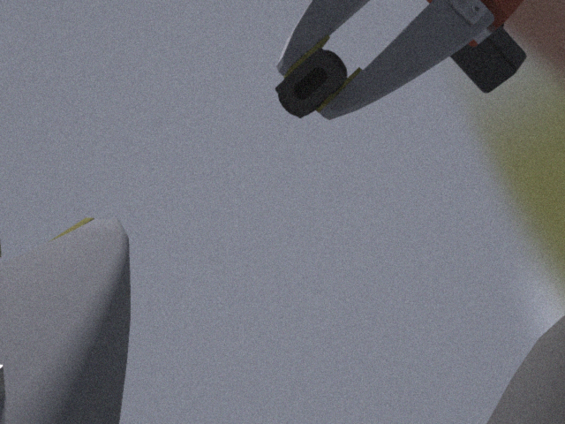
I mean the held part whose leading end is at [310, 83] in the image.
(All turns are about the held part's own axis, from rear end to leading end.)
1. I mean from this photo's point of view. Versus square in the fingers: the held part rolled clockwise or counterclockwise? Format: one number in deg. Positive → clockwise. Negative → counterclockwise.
4.5
